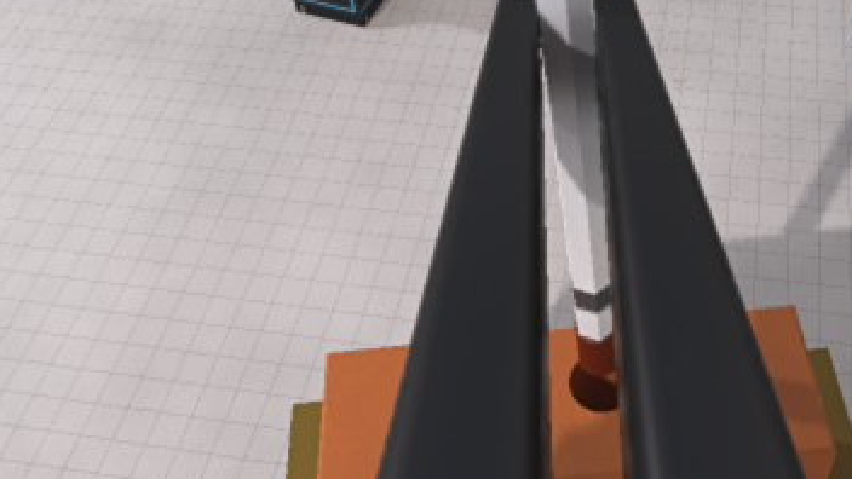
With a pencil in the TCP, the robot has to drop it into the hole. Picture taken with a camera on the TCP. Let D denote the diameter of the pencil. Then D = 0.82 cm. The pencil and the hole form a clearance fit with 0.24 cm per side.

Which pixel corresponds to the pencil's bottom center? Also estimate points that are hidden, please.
(600, 359)
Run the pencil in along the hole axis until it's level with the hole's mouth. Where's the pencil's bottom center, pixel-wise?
(600, 367)
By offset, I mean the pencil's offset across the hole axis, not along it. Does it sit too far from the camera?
Yes.
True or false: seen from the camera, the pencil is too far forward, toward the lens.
False
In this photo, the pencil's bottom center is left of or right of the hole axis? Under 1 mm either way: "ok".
ok
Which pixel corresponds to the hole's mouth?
(601, 381)
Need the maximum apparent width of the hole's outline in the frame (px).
66 px
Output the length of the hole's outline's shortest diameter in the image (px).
60 px
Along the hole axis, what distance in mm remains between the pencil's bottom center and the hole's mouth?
2.8 mm
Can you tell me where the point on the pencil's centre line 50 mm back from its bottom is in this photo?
(583, 202)
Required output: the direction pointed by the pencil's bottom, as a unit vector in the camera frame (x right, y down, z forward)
[0.07, 0.70, 0.71]
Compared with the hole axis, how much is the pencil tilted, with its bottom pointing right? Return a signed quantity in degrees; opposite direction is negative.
2
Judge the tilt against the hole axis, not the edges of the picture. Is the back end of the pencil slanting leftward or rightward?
It slants leftward.
